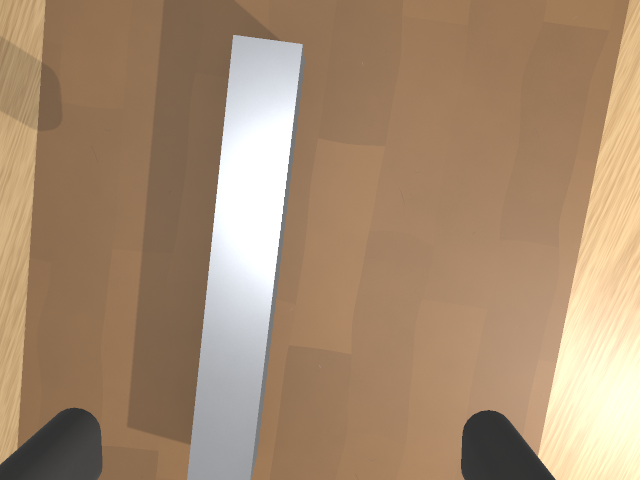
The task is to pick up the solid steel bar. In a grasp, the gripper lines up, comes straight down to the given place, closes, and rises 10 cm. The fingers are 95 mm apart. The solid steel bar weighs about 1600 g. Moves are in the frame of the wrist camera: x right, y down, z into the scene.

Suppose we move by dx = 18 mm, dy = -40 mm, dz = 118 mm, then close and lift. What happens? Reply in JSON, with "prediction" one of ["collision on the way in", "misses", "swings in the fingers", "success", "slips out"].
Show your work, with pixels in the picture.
Open fingertips: [242, 267] and [427, 268]
Their height above the table: 9 mm
Way in: a finger hits the solid steel bar at [223, 256].
Answer: {"prediction": "collision on the way in"}

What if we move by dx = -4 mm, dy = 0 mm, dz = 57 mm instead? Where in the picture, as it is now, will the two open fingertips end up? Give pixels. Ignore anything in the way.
[159, 381] and [405, 383]

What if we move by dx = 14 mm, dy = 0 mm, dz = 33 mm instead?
[189, 403] and [473, 404]
